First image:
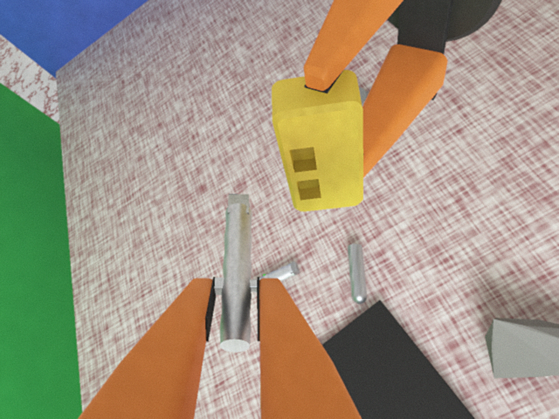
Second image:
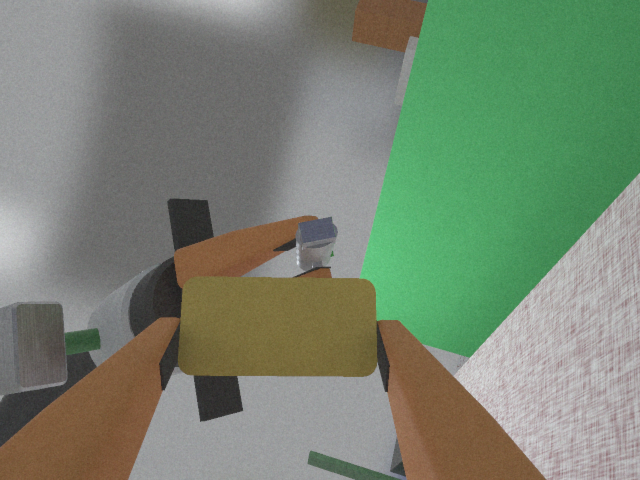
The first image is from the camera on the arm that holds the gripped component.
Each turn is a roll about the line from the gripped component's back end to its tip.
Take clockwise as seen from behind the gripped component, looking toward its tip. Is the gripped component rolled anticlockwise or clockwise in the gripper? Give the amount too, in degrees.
0.0°
